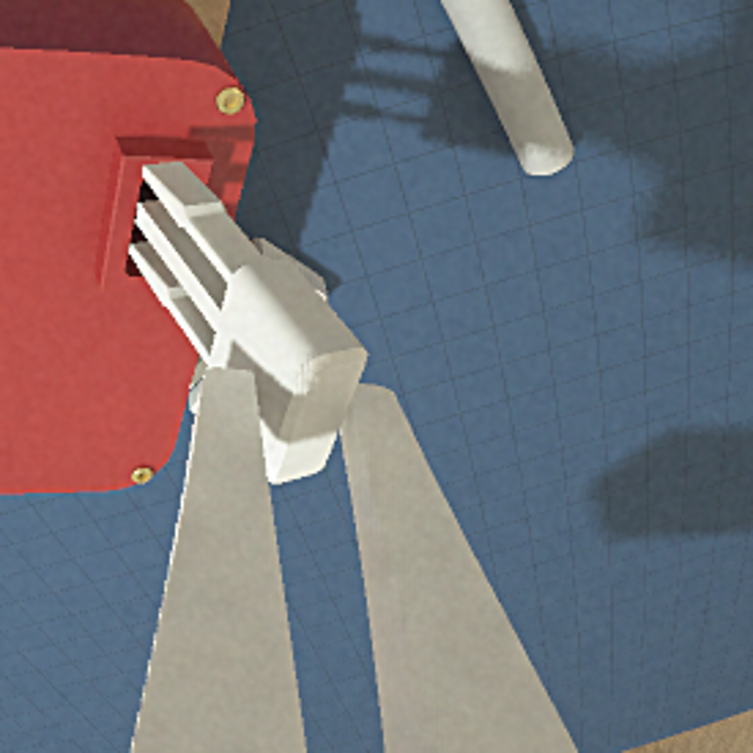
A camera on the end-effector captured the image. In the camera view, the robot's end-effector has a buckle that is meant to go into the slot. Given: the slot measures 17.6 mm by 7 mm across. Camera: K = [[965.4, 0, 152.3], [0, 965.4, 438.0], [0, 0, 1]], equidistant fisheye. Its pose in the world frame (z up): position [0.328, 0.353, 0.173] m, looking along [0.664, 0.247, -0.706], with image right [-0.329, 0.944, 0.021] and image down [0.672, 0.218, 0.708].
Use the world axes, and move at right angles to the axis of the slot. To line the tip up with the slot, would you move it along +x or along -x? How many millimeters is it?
+x, 5.7 mm

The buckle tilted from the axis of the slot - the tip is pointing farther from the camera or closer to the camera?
closer

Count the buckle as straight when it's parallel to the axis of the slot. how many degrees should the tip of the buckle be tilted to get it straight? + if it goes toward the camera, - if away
-7.4°

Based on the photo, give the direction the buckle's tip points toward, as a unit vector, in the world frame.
[0.05, -0.41, -0.91]

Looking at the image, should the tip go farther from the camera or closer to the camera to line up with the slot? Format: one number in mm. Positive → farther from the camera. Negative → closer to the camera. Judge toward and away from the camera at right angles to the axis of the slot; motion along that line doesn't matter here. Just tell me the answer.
6.2

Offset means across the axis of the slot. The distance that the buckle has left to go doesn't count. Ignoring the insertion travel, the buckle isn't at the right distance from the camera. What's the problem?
It's too close to the camera.

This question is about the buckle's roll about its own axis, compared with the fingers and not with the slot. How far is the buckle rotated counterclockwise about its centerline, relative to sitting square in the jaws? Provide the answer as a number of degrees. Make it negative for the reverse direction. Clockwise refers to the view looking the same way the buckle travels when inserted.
-0.7

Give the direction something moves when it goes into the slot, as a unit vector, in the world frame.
[0.03, -0.16, -0.99]

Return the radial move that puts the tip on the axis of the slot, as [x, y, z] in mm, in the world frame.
[5.7, 2.7, -0.3]

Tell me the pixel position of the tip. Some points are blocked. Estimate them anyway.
[155, 208]

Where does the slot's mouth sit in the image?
[155, 229]

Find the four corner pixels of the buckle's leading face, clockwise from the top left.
[143, 165], [182, 161], [166, 247], [128, 253]

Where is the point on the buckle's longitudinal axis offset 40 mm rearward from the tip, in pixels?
[300, 399]

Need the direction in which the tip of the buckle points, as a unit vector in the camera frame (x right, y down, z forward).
[-0.42, -0.70, 0.58]

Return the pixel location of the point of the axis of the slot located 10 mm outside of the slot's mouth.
[168, 268]

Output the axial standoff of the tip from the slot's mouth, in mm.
3.7 mm

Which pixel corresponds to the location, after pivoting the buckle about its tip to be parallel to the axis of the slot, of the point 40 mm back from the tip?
[222, 402]

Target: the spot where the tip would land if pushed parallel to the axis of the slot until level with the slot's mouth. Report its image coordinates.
[150, 194]
